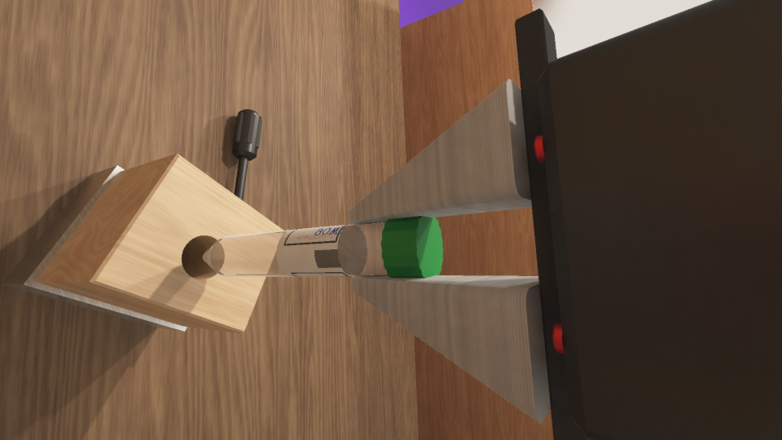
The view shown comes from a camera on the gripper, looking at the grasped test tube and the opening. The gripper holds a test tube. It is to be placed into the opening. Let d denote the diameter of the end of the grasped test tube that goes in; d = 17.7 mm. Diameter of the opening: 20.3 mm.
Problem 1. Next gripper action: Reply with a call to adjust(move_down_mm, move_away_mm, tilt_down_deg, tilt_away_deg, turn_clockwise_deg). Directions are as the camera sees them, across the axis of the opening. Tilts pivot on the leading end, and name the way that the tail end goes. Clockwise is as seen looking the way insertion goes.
adjust(0.0, -0.5, 0, 0, 0)
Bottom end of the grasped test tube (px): [207, 257]
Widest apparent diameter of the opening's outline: 45 px
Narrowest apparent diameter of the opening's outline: 42 px
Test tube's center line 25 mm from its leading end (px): [243, 255]
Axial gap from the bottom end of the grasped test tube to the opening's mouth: 1.5 mm
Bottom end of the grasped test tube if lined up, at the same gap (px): [206, 257]
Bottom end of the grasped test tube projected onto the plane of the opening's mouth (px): [205, 257]
